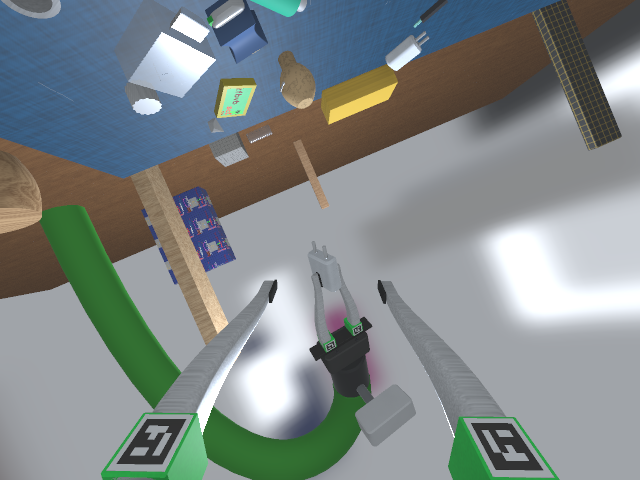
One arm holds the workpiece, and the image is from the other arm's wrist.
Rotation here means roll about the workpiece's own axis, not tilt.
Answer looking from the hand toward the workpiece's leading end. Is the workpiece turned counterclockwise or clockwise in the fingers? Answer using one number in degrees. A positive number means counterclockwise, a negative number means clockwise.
-14

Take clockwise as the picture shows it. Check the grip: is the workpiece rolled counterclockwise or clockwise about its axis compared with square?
counterclockwise

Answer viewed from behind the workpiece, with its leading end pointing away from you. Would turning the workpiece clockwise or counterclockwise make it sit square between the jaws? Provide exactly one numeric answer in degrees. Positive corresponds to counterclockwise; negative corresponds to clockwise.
14
